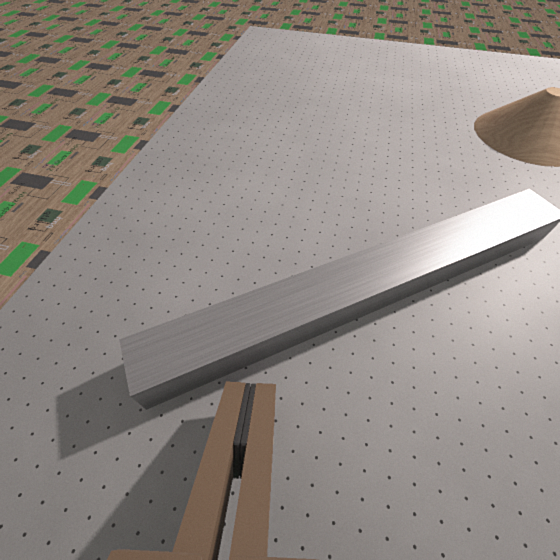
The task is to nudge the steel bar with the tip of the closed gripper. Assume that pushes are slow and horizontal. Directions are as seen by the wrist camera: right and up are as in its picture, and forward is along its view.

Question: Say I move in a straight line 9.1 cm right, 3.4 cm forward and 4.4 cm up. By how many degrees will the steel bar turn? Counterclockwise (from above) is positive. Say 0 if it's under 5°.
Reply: 0
